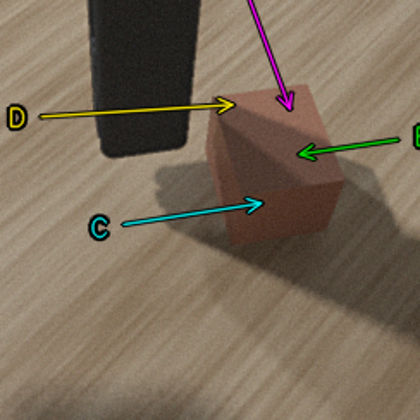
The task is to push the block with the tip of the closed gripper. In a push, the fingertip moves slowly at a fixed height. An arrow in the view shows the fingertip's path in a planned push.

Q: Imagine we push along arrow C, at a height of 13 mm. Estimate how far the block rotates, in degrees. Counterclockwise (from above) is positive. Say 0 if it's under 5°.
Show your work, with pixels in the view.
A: The push goes from (123, 224) to (260, 203).
In the view, it goes mostly right.
The center of mass is at (269, 164). Projected to the push's height, it's at (270, 157).
The push's line passes below the center of mass.
Pushing right, below the center of mass, turns it counterclockwise.
Answer: 32
